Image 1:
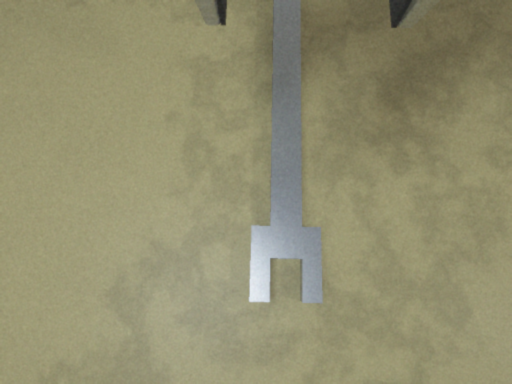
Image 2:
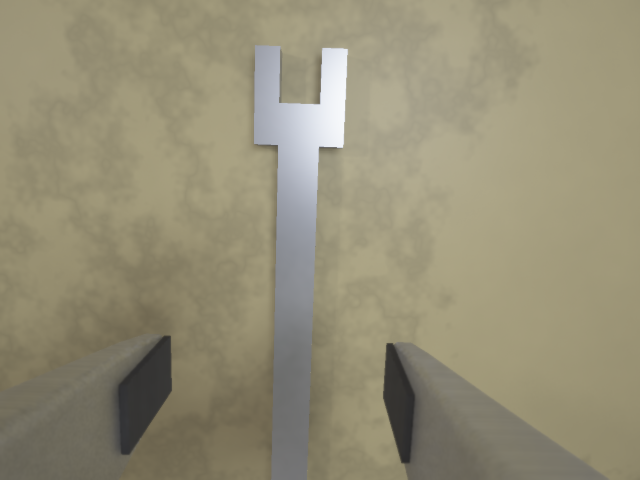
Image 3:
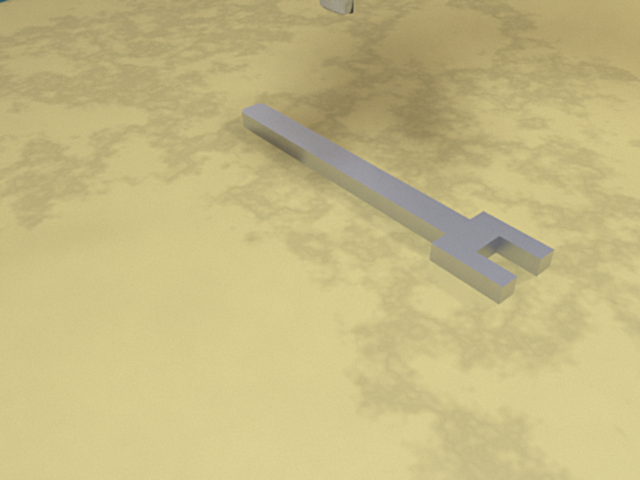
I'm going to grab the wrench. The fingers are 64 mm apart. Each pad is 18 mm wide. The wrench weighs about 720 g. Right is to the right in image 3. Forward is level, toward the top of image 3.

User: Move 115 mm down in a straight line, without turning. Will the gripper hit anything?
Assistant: No
